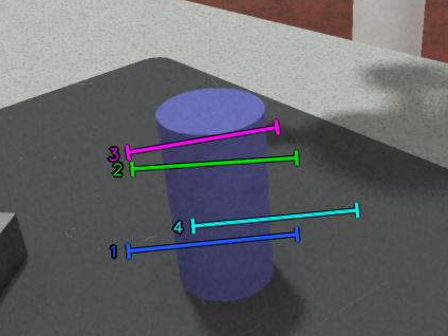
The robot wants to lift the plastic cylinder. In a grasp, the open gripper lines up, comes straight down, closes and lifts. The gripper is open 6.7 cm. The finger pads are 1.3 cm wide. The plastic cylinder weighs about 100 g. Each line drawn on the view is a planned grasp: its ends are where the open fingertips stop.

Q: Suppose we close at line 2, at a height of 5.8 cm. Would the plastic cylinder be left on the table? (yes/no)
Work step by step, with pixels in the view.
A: Open fingertips: (132, 169) and (296, 157)
Way in: clear.
The fingers overlap it by 2.2 cm from their tips.
Width at the pads: 4.2 cm
Once gripped, the pads press on it head-on.
Weight: about 100 g
Center of mass: (219, 196), 0.3 cm horizontally from the middle of where it's gripped
The pads can hold that.
Answer: no
